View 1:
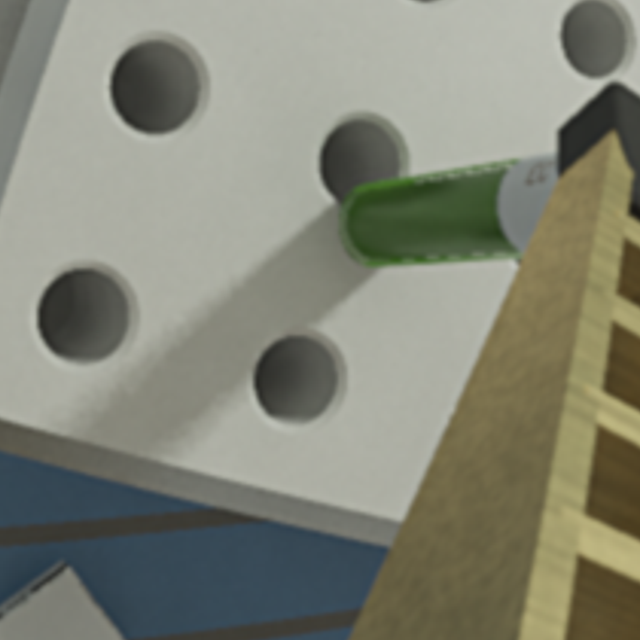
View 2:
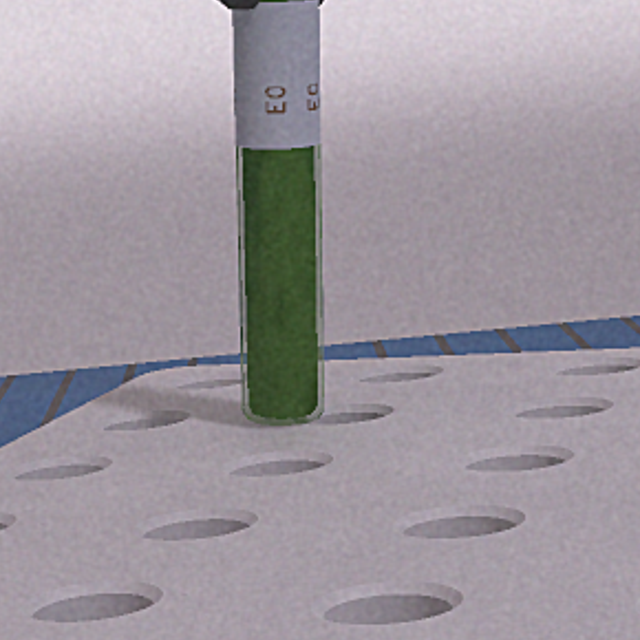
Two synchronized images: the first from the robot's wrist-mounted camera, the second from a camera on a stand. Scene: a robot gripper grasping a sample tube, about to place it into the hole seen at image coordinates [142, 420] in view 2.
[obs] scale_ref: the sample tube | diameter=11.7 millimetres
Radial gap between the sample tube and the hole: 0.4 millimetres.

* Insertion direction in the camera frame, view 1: [-0.51, -0.01, 0.86]
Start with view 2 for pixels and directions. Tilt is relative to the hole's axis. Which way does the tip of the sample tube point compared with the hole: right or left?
Left
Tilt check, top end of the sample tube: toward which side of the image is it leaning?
Right
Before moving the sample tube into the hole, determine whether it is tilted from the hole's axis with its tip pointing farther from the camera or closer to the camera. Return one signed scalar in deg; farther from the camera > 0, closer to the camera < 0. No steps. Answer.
+5
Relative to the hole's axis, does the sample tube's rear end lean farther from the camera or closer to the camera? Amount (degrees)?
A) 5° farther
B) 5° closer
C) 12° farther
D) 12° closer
B
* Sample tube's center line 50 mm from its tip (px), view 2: (276, 61)
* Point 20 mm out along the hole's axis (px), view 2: (127, 286)
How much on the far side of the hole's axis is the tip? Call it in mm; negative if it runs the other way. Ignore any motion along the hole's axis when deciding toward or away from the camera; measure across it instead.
-12
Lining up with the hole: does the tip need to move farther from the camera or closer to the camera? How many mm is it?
Farther, 12 mm
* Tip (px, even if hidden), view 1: (372, 225)
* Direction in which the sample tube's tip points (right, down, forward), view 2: [0.03, 0.96, 0.26]
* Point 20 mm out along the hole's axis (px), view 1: (360, 400)
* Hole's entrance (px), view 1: (298, 381)
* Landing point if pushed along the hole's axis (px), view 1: (370, 225)
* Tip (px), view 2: (283, 416)
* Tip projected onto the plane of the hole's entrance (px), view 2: (283, 420)
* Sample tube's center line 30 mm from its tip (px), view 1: (496, 211)
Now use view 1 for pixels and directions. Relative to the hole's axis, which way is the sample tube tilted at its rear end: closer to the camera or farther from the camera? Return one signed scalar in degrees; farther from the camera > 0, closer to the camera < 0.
+4
